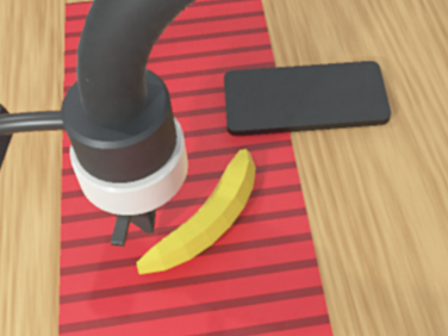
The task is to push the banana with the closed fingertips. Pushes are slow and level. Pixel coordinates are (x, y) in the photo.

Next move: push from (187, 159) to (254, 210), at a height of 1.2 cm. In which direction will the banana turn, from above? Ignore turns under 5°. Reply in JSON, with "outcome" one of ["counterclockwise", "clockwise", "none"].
{"outcome": "clockwise"}
